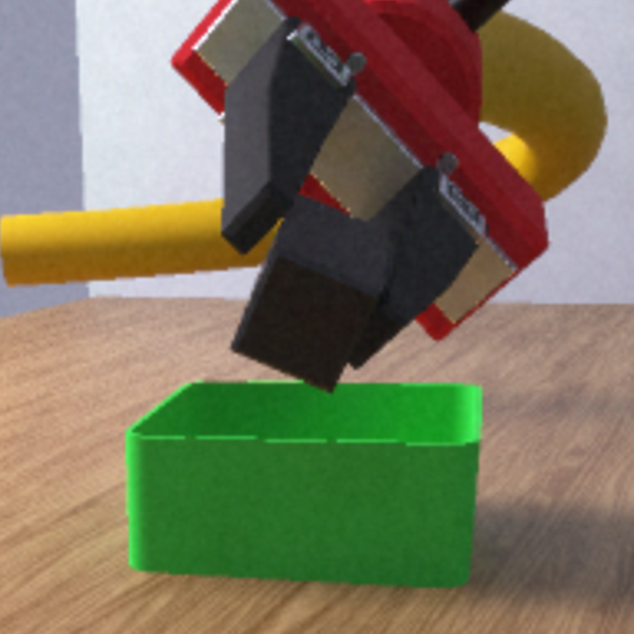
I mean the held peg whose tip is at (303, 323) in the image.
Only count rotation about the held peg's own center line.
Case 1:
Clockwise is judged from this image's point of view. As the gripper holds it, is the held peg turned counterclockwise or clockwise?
counterclockwise
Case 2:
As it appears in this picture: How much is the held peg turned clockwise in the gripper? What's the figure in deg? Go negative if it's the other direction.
-21
